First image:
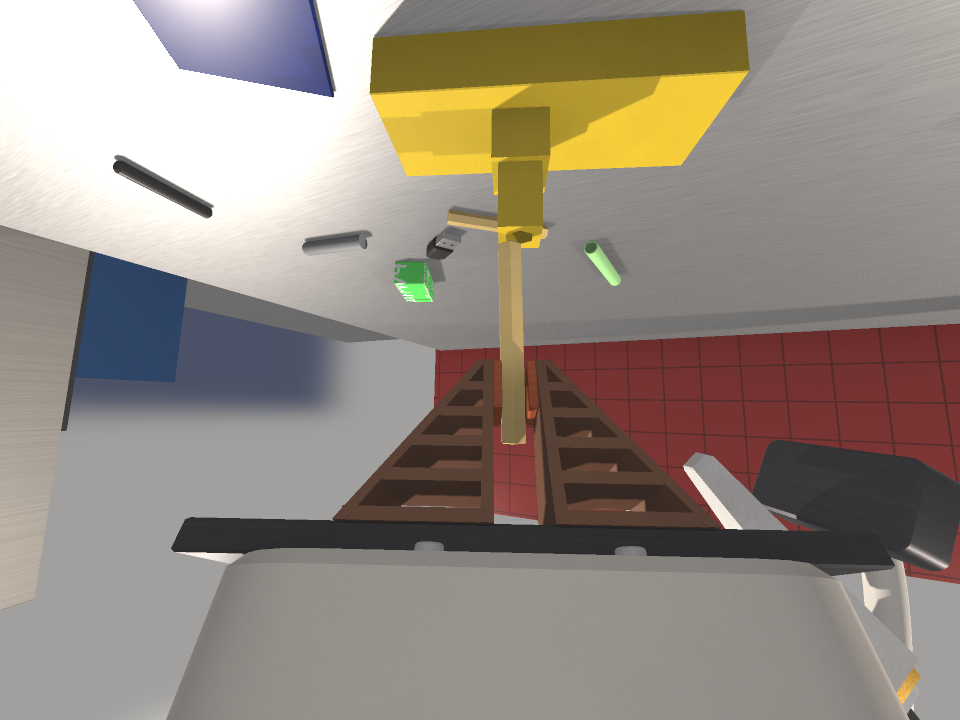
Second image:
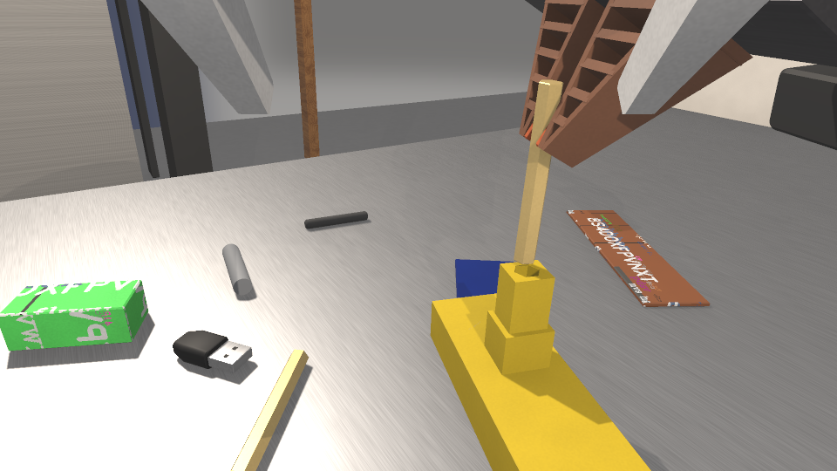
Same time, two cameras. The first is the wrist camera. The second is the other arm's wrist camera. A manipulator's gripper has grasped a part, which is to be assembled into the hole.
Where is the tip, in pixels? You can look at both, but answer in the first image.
(509, 245)
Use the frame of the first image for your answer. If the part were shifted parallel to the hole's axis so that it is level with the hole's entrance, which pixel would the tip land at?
(509, 237)
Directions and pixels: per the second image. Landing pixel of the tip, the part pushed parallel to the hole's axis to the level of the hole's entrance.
(523, 266)
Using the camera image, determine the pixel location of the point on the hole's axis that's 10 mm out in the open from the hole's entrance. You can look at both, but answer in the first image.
(519, 269)
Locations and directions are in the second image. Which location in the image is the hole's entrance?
(526, 270)
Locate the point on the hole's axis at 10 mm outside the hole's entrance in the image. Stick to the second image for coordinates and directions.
(530, 244)
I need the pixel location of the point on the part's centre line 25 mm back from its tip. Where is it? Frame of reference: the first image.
(511, 325)
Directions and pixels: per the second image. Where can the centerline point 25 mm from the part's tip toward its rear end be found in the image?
(534, 191)
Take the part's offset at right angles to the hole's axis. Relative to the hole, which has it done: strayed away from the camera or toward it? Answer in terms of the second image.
away
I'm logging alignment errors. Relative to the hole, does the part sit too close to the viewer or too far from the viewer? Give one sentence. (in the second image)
It sits too far from the viewer.
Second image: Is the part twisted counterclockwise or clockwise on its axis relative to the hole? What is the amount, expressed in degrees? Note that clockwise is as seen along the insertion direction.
4 degrees clockwise
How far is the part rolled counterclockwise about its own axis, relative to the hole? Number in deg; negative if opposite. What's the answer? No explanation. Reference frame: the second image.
-4
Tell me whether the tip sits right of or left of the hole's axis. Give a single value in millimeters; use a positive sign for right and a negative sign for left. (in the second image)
-1.4
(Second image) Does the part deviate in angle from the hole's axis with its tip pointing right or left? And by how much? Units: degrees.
1 degree left
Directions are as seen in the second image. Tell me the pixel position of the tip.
(524, 259)
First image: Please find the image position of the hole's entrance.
(519, 237)
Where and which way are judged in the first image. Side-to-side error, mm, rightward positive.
-3.1 mm
